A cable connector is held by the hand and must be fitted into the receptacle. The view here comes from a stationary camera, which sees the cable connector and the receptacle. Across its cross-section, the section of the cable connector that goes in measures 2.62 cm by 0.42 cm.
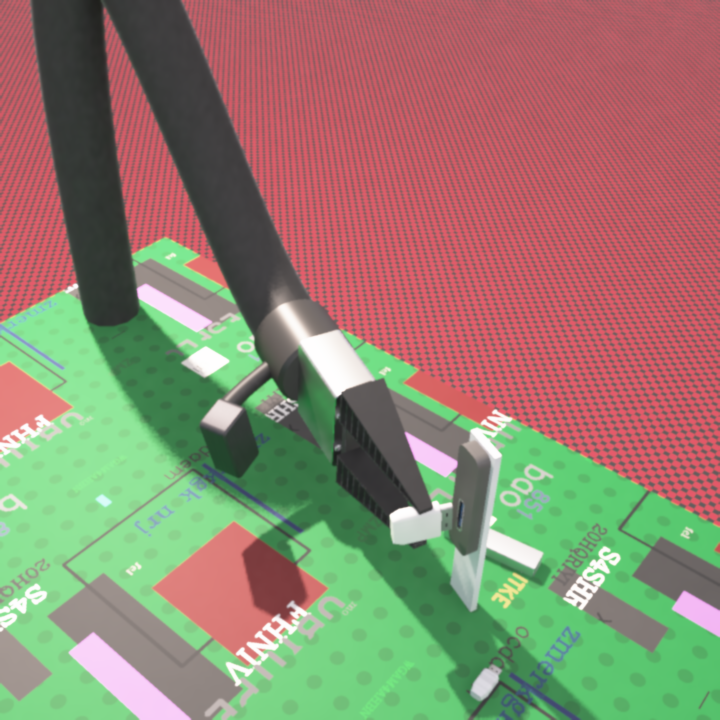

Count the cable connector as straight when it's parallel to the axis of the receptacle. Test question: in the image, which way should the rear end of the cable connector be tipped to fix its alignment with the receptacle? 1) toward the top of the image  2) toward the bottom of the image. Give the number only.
2
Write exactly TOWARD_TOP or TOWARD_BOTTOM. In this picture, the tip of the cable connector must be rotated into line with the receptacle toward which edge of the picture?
TOWARD_TOP
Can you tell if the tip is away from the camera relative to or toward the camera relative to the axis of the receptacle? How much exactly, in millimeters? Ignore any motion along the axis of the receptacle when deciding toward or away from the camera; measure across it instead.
away, 6 mm
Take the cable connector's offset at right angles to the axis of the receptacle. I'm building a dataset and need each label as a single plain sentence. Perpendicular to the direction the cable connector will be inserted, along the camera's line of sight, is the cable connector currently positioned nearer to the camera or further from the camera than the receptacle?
It is positioned further from the camera.
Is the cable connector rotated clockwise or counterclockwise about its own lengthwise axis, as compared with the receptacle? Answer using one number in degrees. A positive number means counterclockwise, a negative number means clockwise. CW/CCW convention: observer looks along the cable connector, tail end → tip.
-5
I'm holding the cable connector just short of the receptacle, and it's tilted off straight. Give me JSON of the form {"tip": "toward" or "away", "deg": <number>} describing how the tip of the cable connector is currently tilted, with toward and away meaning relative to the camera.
{"tip": "toward", "deg": 13}
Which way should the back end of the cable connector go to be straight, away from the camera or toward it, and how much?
Toward the camera, 13 degrees.
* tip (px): (451, 516)
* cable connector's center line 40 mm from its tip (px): (392, 529)
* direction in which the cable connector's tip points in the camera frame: [0.97, -0.19, 0.11]
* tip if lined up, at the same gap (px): (455, 517)
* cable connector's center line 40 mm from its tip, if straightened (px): (398, 537)
